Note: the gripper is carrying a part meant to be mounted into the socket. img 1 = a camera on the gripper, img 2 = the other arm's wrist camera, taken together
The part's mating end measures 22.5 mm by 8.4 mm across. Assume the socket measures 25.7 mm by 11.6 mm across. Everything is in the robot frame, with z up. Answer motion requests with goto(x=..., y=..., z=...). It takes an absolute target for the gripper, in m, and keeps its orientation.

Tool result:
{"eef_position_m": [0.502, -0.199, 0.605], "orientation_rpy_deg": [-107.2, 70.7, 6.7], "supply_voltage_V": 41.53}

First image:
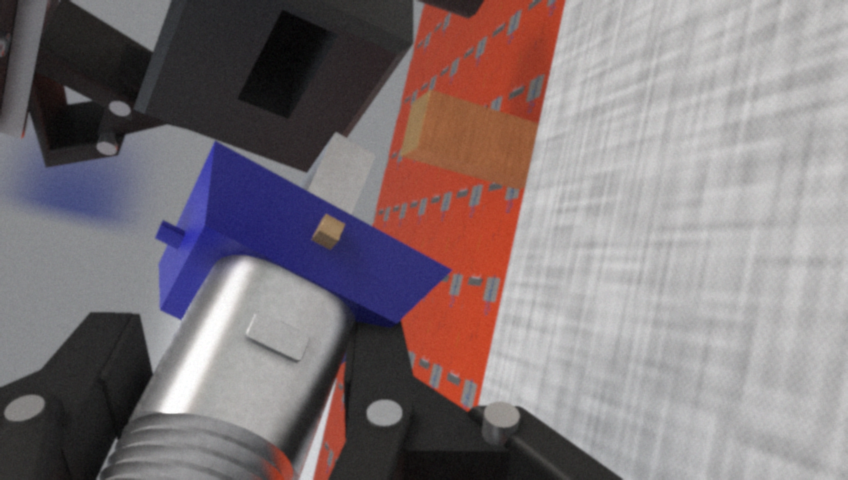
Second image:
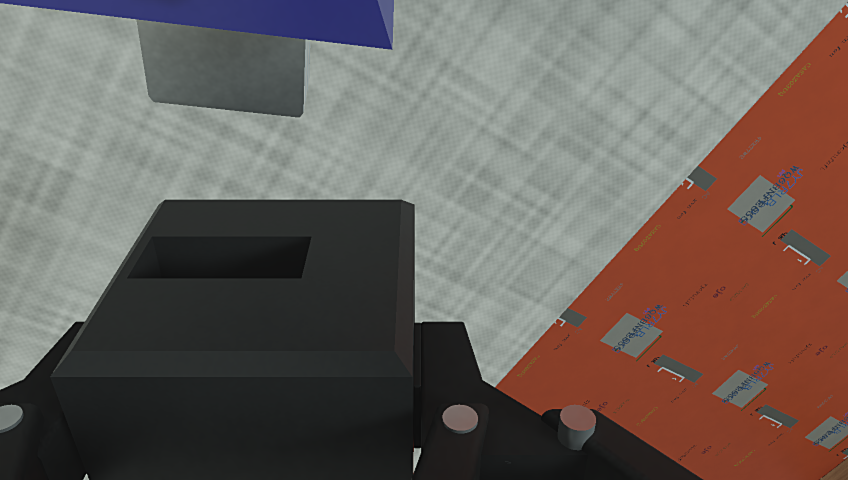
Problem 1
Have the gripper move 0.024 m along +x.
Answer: goto(x=0.526, y=-0.199, z=0.605)
